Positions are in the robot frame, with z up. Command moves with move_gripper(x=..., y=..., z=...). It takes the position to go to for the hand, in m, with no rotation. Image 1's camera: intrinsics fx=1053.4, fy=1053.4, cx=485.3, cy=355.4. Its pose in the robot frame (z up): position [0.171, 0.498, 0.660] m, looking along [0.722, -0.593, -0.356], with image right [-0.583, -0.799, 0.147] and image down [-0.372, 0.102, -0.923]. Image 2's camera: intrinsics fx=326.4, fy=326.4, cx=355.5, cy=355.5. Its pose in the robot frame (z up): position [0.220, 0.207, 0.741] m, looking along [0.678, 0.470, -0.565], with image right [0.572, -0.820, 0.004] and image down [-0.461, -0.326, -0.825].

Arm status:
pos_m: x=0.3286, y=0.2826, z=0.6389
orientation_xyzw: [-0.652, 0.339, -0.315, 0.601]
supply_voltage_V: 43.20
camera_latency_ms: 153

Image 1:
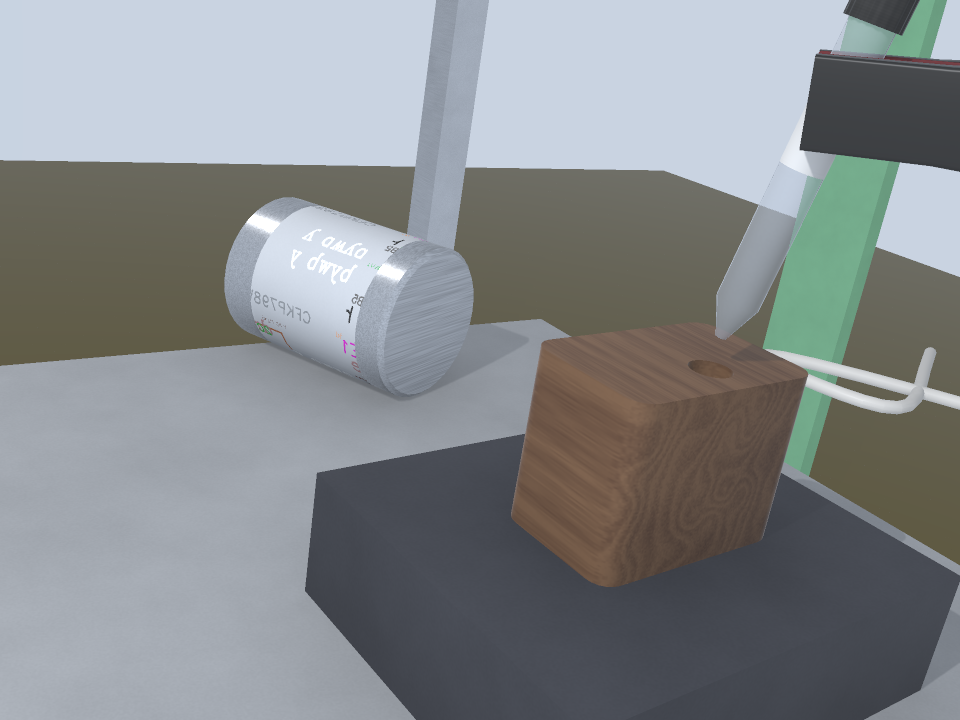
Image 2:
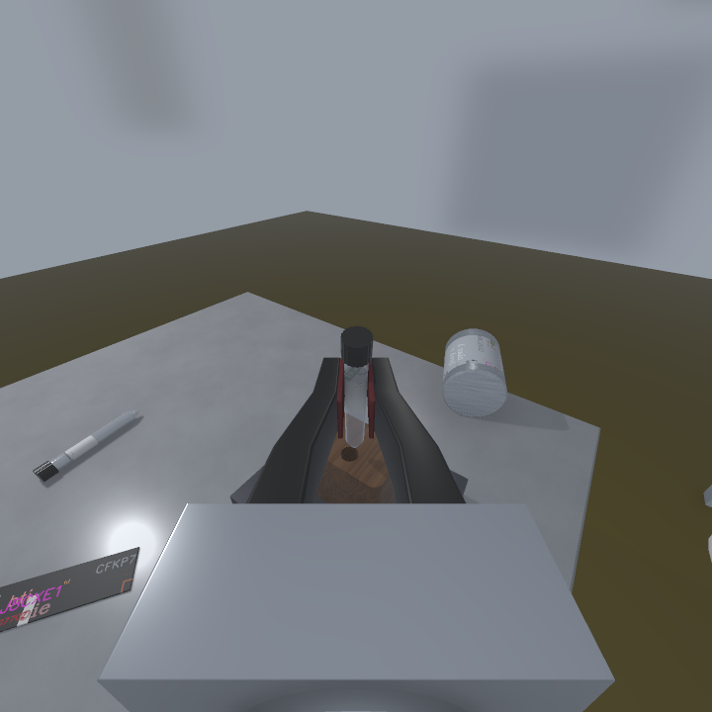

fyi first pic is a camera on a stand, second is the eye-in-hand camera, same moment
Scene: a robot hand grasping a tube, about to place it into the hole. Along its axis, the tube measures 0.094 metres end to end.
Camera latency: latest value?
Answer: 153 ms
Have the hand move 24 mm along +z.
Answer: move_gripper(x=0.3286, y=0.2826, z=0.6629)
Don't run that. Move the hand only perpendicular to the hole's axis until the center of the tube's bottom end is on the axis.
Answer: move_gripper(x=0.3271, y=0.2855, z=0.6389)
